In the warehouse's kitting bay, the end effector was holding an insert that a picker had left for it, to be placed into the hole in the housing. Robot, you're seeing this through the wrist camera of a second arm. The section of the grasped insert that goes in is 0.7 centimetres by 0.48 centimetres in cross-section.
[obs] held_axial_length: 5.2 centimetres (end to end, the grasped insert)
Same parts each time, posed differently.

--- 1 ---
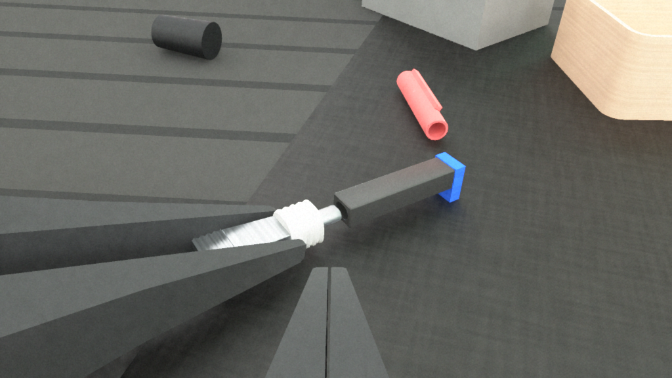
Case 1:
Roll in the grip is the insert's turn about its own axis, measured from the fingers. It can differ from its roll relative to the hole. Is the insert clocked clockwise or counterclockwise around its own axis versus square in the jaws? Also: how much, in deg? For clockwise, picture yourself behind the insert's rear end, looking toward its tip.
0°
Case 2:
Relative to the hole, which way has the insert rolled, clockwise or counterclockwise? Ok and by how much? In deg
0°
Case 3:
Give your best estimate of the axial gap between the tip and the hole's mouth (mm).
2 mm

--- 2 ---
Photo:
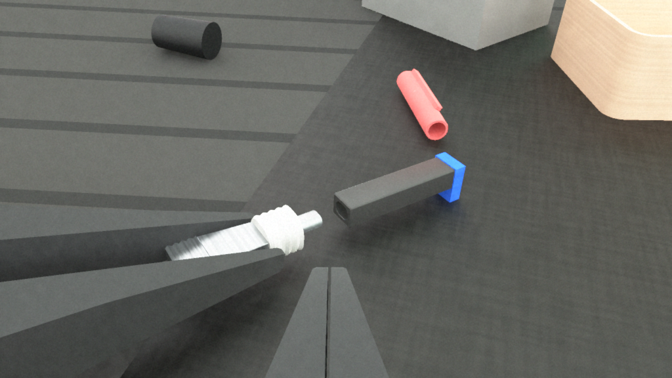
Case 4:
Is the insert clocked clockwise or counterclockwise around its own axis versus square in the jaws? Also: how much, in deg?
Clockwise, 2°
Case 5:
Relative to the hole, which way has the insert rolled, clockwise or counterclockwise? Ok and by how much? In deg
Clockwise, 2°
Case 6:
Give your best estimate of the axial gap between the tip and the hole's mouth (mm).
12 mm

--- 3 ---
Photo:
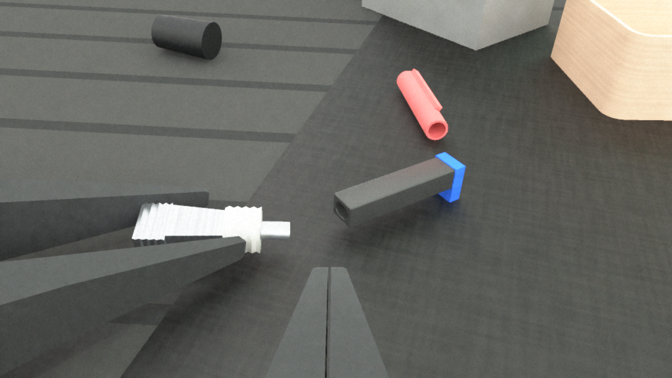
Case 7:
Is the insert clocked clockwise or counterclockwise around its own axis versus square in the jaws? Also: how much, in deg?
Clockwise, 8°
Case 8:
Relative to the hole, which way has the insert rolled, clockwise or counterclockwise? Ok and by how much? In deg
Clockwise, 8°
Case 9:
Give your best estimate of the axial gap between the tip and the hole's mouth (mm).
21 mm
